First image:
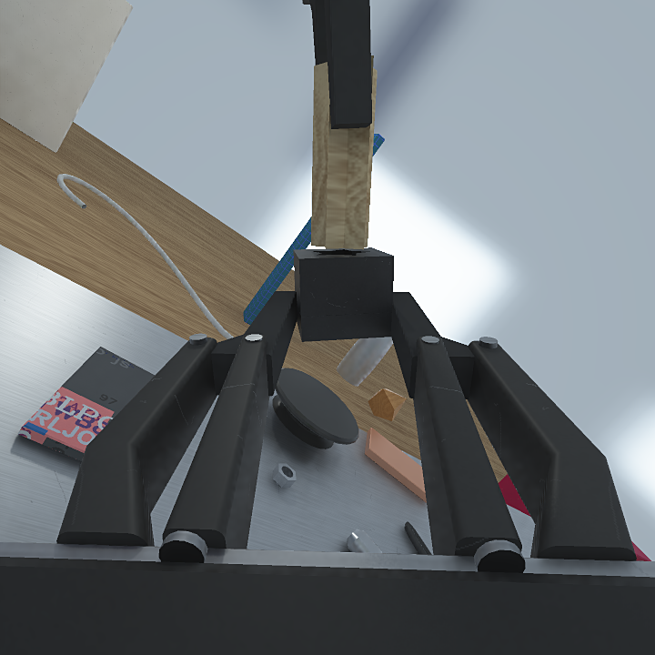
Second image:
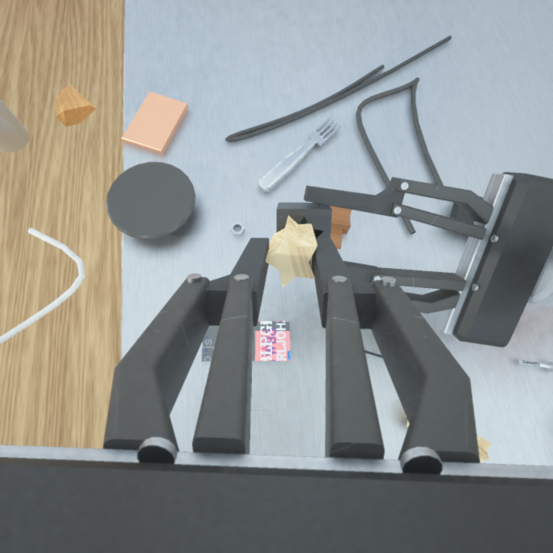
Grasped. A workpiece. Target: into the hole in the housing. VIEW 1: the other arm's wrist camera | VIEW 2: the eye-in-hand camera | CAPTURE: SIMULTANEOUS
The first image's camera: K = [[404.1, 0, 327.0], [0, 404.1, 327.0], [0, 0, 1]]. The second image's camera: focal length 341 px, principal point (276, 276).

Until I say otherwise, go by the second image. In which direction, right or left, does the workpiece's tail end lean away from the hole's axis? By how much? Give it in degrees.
0.9° left
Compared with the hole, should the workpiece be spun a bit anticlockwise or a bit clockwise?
clockwise
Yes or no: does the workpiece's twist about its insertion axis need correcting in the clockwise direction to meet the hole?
Yes
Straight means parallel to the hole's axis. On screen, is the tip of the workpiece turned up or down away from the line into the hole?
down
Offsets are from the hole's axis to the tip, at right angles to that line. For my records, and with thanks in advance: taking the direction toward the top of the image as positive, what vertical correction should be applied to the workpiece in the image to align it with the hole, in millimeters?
-1.5 mm
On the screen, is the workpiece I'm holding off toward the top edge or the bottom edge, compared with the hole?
top
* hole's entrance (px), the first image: (339, 252)
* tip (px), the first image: (340, 247)
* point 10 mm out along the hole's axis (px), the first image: (339, 225)
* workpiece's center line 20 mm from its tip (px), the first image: (342, 194)
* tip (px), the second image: (293, 235)
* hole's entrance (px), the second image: (303, 237)
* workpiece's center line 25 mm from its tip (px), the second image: (293, 243)
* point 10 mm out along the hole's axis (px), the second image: (303, 241)
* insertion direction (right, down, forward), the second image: [0.04, -0.33, 0.94]
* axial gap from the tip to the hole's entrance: 1.5 mm
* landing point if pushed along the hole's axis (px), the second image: (293, 234)
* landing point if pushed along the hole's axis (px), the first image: (340, 250)
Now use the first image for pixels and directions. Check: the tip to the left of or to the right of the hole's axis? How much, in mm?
0.5 mm right
